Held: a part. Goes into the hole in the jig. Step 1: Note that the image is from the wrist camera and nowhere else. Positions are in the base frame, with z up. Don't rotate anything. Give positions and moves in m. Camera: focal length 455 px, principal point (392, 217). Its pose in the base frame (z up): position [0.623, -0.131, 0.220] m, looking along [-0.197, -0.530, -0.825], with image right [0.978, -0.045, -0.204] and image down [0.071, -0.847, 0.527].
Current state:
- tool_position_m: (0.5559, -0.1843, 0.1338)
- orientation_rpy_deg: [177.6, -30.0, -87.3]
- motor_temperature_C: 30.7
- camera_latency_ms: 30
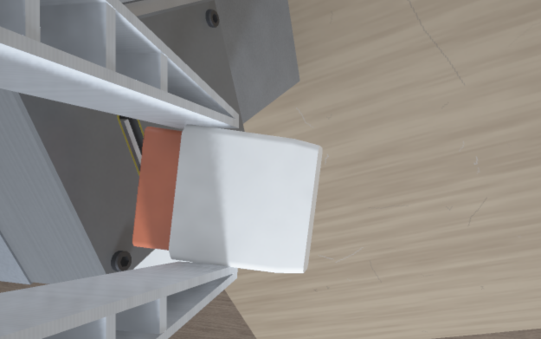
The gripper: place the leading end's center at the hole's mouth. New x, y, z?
(0.5457, -0.1846, 0.1201)

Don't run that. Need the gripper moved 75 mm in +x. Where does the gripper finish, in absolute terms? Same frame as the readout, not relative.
(0.6309, -0.1843, 0.1338)
